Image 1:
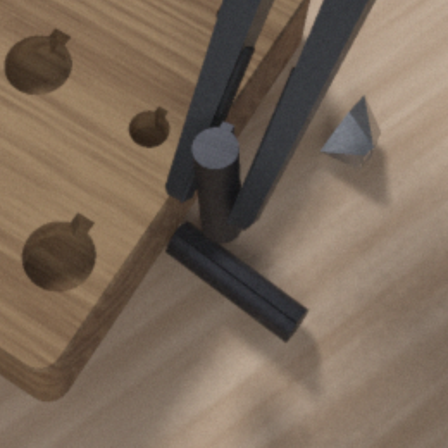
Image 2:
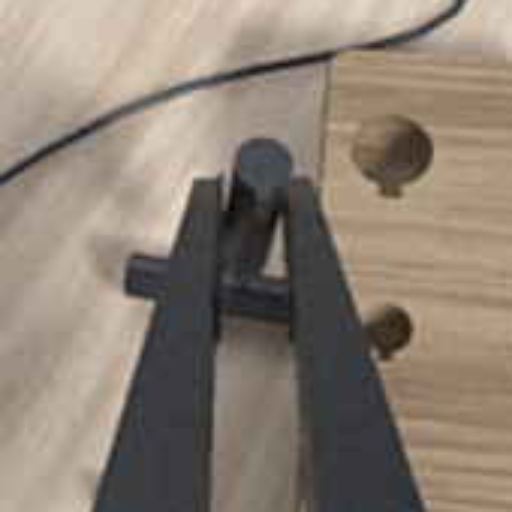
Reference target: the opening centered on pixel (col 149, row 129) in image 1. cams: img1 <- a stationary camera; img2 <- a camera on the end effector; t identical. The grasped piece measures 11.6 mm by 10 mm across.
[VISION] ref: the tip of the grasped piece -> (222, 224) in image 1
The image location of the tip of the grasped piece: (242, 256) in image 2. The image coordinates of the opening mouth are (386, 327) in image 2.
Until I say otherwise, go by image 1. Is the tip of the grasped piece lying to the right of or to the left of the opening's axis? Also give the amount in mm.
Right, 19.1 mm

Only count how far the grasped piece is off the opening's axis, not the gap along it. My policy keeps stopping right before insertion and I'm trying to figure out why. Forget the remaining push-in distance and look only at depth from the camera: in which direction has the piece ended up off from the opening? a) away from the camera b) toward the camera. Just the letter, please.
b

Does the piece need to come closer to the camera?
No.

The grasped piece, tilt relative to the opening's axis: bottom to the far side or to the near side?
Near side

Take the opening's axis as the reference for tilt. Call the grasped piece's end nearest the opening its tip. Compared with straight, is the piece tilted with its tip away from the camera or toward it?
It's tilted with its tip toward the camera.

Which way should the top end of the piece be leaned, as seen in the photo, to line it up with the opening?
Right

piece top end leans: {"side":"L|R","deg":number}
{"side":"L","deg":5}

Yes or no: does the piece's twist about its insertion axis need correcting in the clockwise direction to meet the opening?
Yes

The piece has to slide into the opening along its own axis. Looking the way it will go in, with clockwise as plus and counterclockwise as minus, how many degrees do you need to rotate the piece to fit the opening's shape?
+6°
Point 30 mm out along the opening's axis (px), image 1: (149, 71)
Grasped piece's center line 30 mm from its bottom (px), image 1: (216, 164)
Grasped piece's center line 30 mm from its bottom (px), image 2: (259, 184)
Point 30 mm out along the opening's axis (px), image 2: (405, 259)
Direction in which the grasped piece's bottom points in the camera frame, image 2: [-0.09, 0.47, 0.88]
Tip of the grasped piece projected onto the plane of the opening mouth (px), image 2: (242, 257)
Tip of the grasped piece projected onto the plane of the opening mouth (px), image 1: (221, 225)
